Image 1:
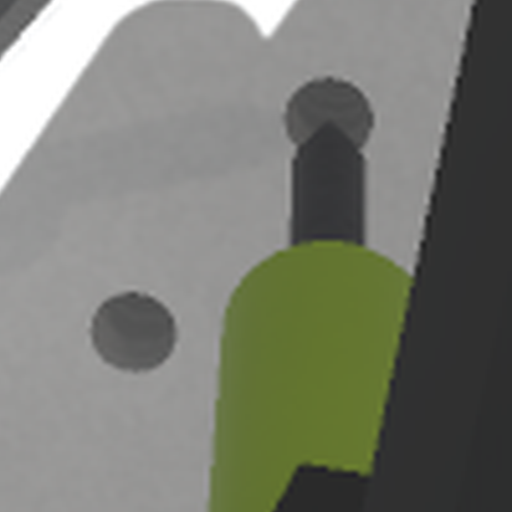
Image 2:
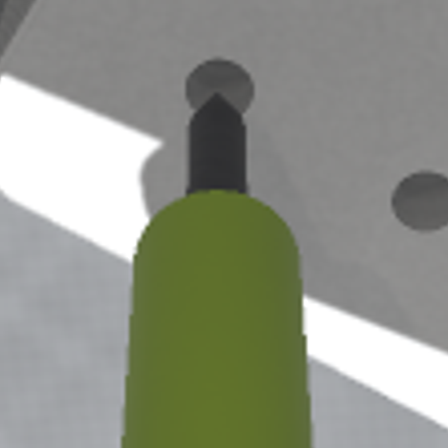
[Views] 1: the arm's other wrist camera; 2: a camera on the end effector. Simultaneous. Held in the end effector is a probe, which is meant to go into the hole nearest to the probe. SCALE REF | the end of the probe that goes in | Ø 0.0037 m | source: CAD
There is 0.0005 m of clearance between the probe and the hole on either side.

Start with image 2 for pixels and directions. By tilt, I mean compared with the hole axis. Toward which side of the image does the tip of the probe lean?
Left

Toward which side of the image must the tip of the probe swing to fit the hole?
Right

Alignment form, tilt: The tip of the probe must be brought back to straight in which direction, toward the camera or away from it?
The tip must be brought back 4° toward the camera.

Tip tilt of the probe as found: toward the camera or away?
As found, the tip is tilted 4° away from the camera.

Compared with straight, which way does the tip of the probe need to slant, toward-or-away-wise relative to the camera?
Toward the camera
